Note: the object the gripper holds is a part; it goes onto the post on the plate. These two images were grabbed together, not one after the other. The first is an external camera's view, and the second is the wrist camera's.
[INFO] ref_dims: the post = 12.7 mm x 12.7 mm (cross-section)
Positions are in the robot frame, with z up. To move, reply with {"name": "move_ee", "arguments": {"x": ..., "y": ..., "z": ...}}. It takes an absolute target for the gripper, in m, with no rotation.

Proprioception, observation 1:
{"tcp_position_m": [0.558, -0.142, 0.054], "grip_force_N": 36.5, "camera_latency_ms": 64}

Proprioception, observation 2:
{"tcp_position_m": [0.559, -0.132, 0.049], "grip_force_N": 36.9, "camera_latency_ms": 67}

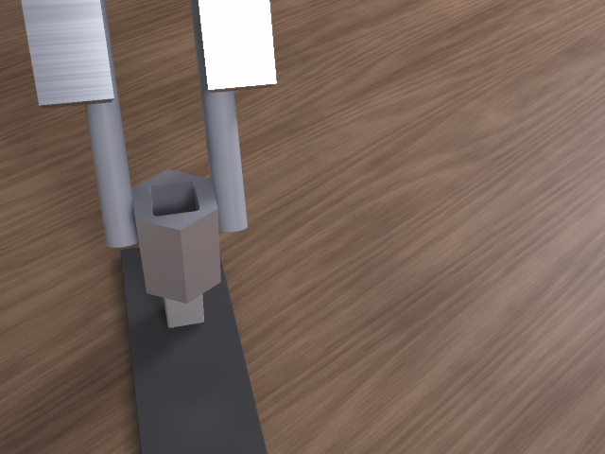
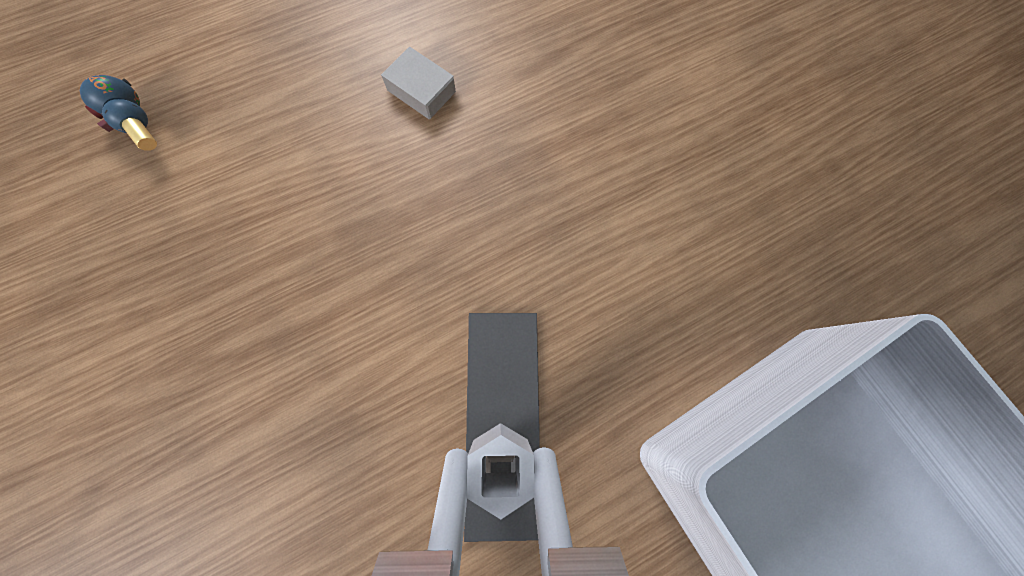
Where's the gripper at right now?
[0.559, -0.132, 0.049]
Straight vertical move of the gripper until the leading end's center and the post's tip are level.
{"name": "move_ee", "arguments": {"x": 0.559, "y": -0.132, "z": 0.049}}
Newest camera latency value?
67 ms
